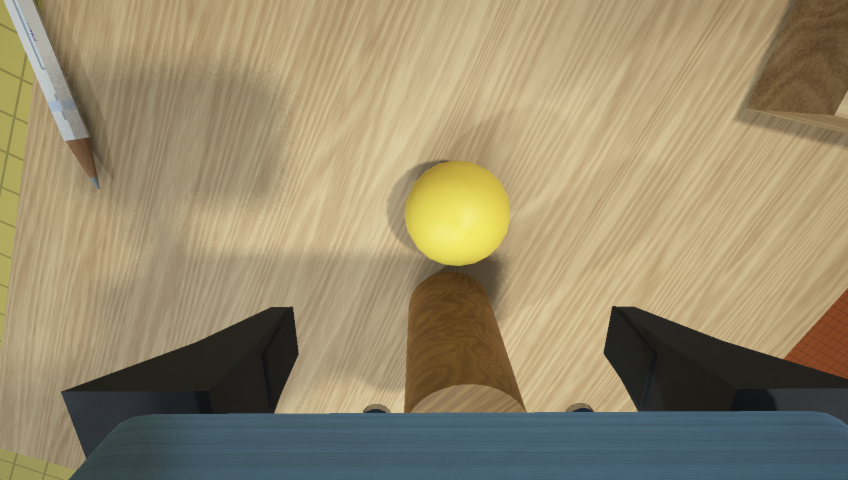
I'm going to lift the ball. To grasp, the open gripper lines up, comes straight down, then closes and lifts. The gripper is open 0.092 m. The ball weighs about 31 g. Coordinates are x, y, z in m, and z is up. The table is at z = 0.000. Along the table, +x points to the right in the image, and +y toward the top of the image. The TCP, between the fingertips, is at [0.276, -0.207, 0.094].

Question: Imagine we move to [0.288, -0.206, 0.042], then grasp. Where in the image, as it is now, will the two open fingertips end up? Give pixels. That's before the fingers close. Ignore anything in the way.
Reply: [359, 258] and [582, 258]

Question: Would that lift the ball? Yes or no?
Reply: No

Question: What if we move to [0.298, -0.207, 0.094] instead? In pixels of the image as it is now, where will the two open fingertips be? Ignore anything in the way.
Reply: [371, 330] and [680, 329]

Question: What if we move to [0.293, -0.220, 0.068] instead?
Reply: [367, 320] and [618, 319]
